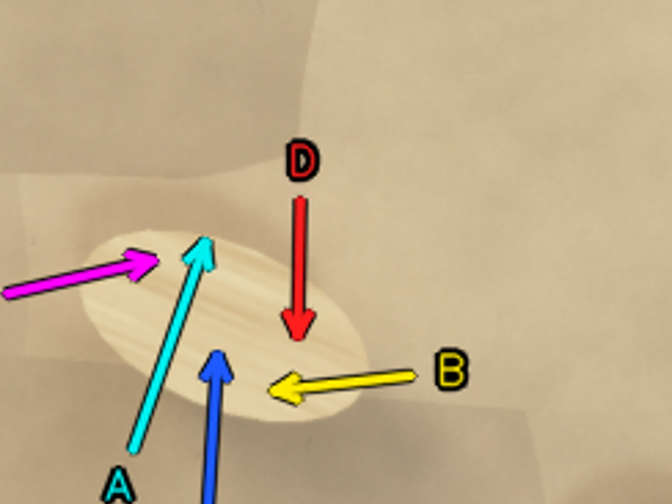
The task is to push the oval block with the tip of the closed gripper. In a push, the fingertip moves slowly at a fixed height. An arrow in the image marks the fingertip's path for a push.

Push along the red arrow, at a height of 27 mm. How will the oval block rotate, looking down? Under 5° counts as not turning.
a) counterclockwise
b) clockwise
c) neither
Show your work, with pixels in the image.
The push goes from [300, 200] to [297, 335].
In the image, it goes mostly down.
The center of mass is at [220, 325].
The push's line passes right of the center of mass.
Pushing down, right of the center of mass, turns it clockwise.
Answer: b
